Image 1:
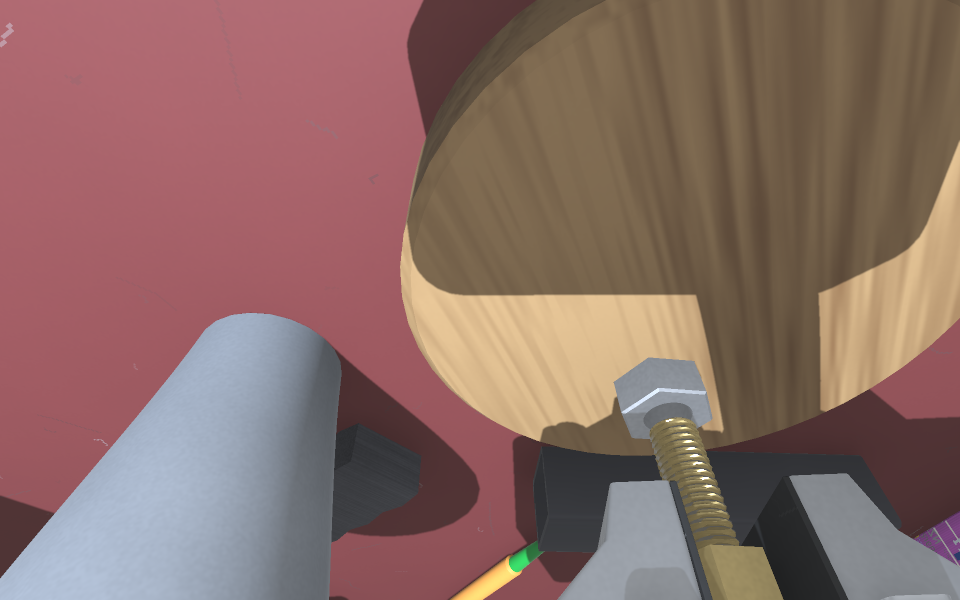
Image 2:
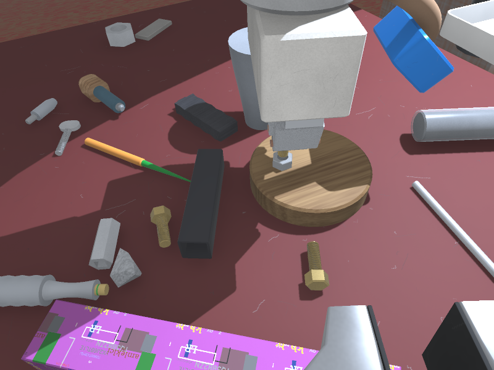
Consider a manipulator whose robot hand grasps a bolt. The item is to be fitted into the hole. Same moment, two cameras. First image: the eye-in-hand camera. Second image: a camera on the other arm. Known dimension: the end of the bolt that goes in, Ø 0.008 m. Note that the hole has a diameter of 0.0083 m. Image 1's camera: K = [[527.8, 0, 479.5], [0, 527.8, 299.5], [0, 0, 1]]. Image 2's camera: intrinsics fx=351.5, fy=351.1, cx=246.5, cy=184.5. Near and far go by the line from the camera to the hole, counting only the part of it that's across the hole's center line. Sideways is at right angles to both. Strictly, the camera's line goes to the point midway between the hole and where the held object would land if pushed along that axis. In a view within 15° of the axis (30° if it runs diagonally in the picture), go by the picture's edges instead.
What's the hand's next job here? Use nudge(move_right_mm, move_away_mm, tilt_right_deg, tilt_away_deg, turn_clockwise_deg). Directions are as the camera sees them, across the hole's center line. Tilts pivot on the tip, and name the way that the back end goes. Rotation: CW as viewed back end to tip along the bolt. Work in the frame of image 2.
nudge(0.0, 0.0, 0, 0, 0)
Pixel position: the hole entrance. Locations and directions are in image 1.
[667, 417]
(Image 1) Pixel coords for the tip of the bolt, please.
[672, 430]
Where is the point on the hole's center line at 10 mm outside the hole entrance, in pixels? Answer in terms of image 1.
[685, 469]
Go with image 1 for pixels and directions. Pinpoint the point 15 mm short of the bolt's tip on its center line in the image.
[700, 516]
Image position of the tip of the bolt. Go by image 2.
[282, 154]
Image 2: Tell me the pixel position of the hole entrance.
[282, 156]
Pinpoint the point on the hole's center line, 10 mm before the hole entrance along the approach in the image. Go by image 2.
[283, 146]
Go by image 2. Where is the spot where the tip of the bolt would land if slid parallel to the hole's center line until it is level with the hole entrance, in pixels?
[282, 156]
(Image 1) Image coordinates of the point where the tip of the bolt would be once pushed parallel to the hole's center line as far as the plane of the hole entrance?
[667, 417]
